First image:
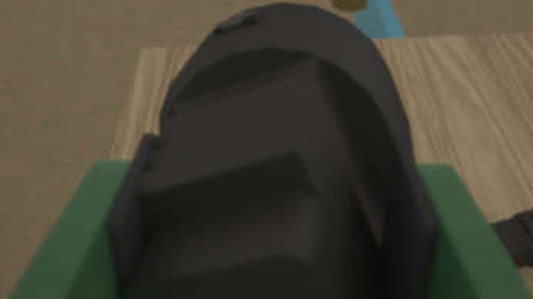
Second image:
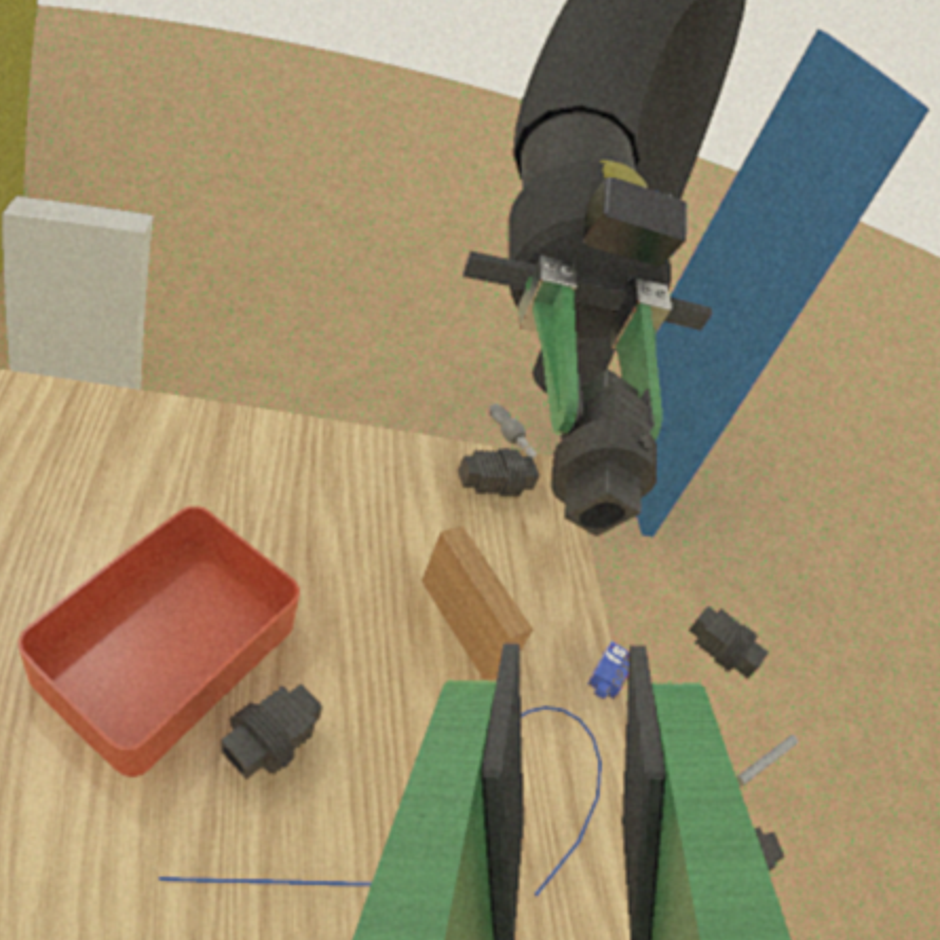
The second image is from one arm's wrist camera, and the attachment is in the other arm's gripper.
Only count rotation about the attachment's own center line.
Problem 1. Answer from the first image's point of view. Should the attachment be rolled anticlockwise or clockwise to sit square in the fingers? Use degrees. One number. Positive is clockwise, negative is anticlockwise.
23.5

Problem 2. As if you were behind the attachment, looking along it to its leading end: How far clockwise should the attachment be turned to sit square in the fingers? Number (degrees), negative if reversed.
23.5

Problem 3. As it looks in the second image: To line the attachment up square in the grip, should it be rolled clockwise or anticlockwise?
Anticlockwise

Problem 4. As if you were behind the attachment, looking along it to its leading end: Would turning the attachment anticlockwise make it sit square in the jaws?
No
